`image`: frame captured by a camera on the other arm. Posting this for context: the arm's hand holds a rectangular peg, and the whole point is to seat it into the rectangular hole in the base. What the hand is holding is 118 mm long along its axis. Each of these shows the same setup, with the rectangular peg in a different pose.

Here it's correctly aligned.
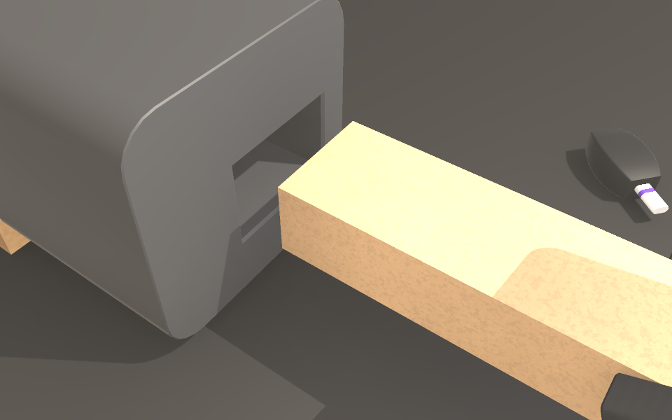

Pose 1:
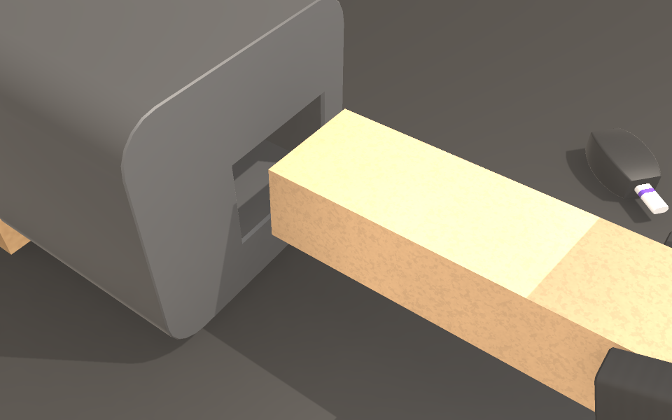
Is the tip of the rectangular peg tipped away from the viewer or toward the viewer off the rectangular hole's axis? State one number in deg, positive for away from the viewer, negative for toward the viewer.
0
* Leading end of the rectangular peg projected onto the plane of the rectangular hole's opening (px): (283, 158)

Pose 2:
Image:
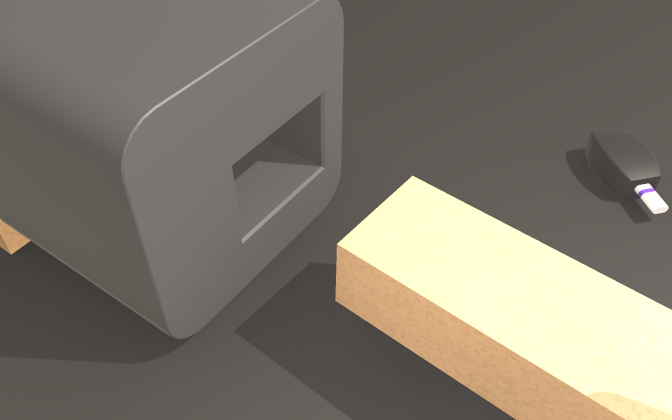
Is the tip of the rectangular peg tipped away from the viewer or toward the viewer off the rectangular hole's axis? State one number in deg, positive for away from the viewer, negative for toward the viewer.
2
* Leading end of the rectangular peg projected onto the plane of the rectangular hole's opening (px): (284, 191)

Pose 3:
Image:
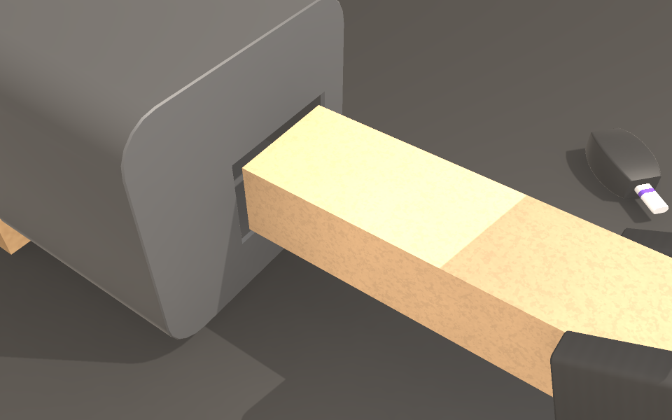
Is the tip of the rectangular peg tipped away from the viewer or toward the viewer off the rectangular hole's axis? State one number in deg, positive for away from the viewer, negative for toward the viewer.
0
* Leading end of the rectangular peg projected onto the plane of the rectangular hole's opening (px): (283, 166)

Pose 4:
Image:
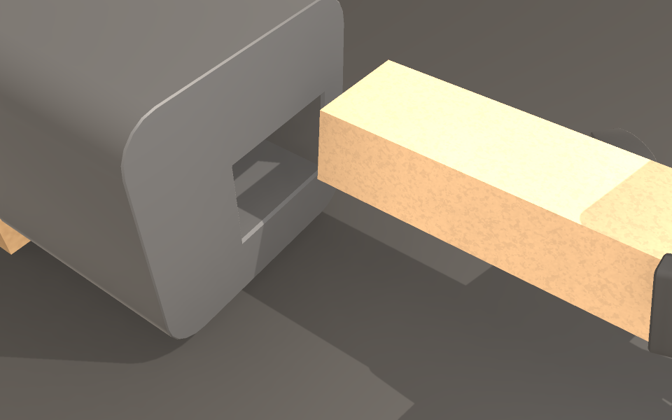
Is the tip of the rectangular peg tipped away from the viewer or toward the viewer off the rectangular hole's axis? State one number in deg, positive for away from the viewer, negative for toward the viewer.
0
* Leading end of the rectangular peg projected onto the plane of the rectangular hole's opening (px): (323, 105)

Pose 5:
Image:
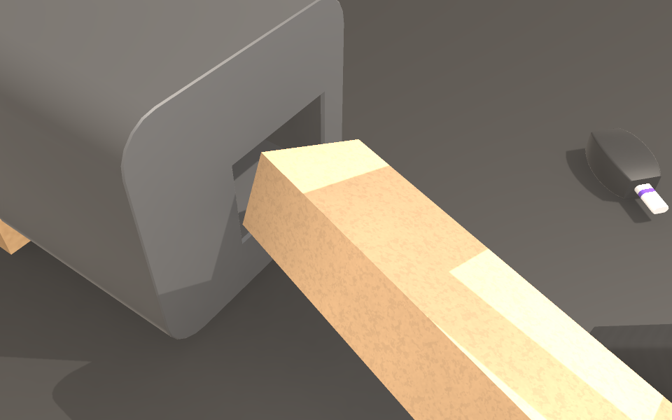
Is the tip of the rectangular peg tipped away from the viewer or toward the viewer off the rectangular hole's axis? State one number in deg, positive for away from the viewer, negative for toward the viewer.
11
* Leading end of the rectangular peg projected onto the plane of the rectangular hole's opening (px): (277, 168)

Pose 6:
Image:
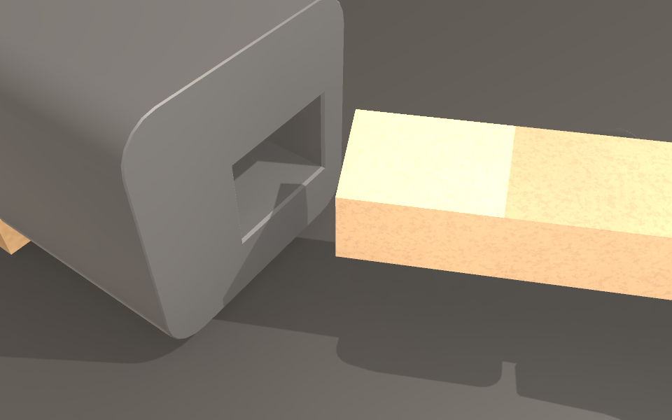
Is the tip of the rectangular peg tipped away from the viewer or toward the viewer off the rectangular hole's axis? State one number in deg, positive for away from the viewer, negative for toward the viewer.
-18
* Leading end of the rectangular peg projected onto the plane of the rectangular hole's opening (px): (287, 153)
